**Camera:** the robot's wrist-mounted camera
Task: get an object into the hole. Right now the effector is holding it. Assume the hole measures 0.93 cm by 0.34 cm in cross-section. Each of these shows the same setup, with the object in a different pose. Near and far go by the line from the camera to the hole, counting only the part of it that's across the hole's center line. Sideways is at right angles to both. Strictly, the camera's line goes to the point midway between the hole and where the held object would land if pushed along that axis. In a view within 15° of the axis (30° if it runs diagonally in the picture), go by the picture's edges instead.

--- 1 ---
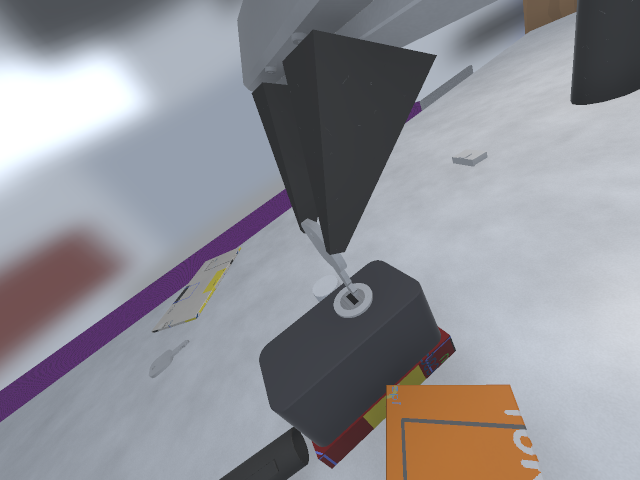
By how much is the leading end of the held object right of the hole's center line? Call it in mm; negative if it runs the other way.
2.9

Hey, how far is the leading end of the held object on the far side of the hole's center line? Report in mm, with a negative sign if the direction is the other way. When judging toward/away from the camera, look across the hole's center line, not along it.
-1.1

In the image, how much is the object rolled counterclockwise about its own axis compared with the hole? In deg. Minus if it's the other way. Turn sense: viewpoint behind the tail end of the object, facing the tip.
0
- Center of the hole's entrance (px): (352, 298)
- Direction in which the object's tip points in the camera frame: [0.51, 0.77, 0.37]

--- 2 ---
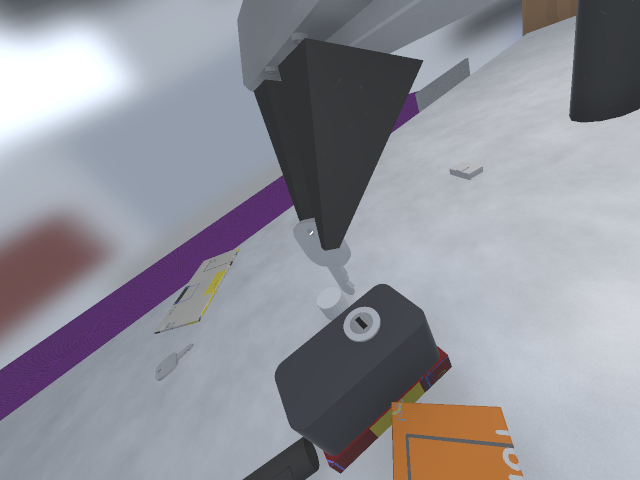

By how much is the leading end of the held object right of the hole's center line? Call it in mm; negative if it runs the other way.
4.4

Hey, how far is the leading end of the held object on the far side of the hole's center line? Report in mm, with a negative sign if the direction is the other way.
0.6

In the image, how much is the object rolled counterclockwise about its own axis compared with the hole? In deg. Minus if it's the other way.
29
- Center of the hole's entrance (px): (361, 322)
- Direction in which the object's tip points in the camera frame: [0.49, 0.78, 0.39]

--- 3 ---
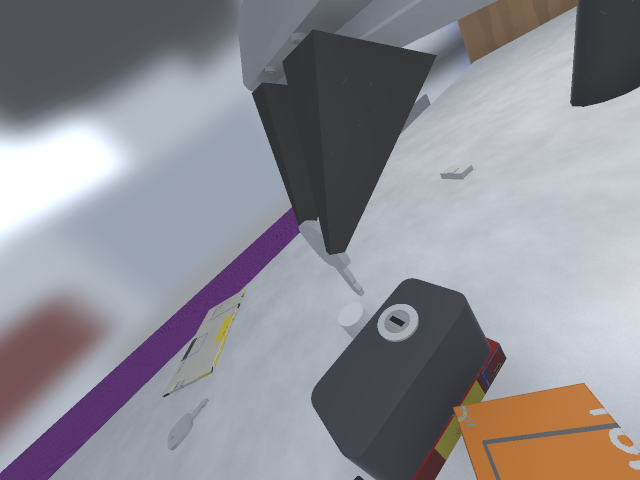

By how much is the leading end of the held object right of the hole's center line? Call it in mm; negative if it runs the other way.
-6.5

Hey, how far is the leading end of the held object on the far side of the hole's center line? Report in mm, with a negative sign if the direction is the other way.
6.8

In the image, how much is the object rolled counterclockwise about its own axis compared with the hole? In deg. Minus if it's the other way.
0
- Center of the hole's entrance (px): (396, 320)
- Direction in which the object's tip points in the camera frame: [0.58, 0.75, 0.31]

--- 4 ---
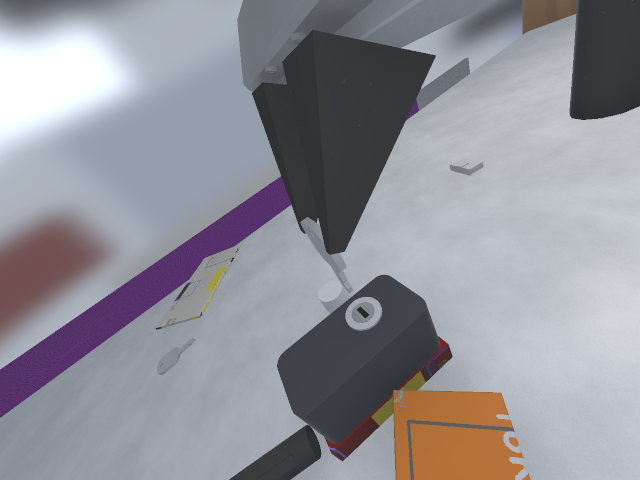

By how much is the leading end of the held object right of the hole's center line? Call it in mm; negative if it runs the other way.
0.0

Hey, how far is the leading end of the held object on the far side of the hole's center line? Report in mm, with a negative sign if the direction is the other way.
0.0

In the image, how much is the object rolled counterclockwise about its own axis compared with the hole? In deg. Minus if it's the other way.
0
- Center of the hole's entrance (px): (362, 312)
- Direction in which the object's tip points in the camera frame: [0.44, 0.74, 0.50]

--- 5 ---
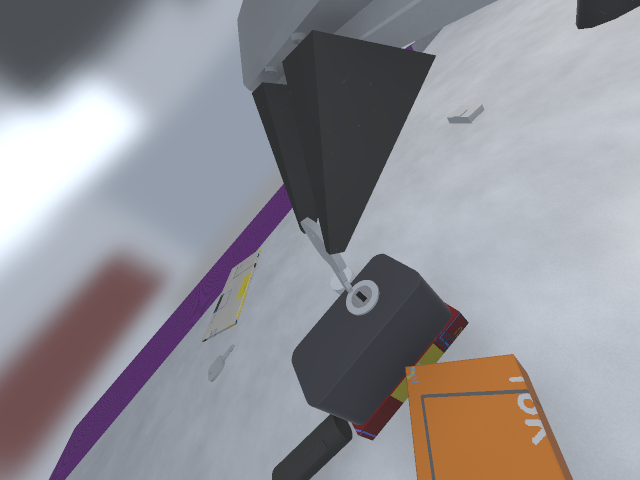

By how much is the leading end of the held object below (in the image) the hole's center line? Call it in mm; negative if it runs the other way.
1.7

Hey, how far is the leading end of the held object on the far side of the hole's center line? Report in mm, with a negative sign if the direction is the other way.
-3.6

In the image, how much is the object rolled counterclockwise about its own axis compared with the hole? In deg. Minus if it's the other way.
0
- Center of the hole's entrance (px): (361, 296)
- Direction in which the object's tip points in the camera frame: [0.44, 0.74, 0.50]

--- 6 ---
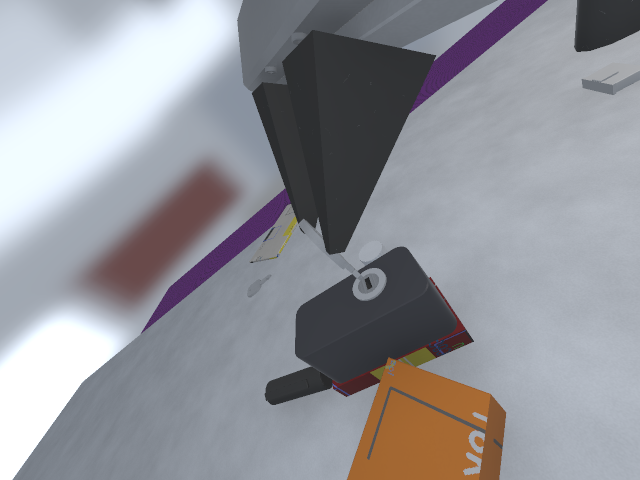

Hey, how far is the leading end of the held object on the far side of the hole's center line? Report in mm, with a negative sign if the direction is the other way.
-4.8

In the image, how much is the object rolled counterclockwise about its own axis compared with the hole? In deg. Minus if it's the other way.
18
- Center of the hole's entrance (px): (368, 283)
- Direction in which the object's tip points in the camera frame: [0.60, 0.55, 0.57]

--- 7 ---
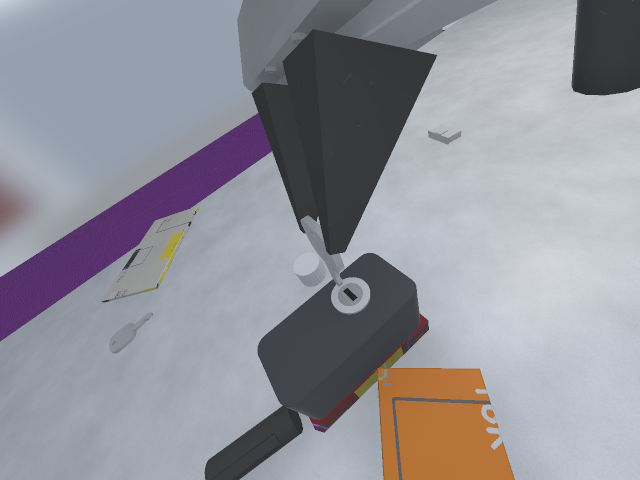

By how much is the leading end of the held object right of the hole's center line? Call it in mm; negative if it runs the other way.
-2.7

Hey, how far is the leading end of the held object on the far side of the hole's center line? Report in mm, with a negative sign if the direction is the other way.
7.9

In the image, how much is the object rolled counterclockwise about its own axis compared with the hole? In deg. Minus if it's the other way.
-2
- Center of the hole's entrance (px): (350, 294)
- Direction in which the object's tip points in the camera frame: [0.30, 0.67, 0.68]
